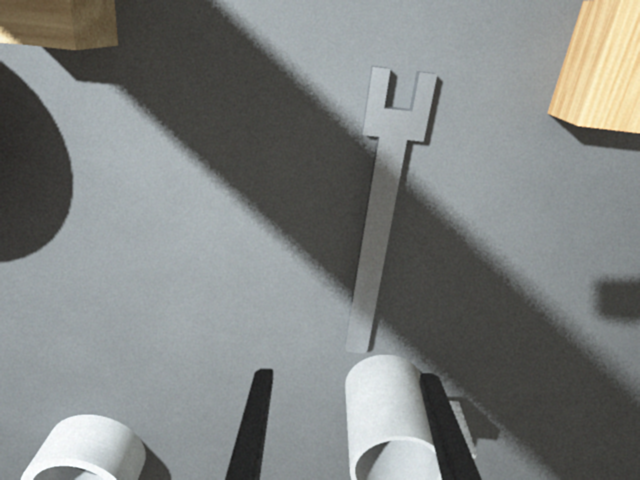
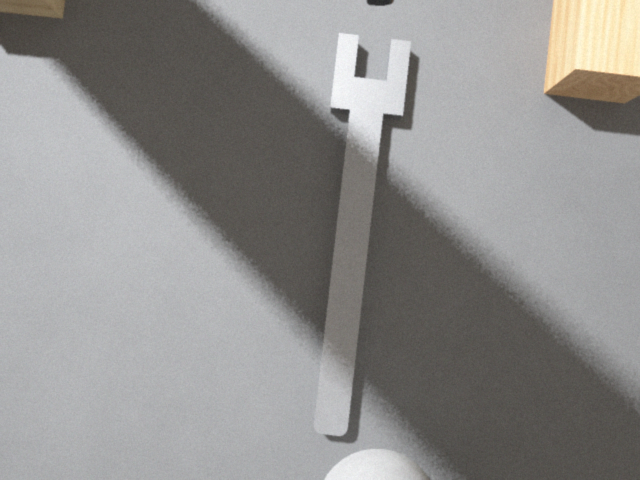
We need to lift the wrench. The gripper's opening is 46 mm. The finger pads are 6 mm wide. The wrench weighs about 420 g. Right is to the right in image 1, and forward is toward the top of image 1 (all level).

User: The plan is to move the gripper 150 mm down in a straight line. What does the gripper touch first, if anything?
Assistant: Nothing
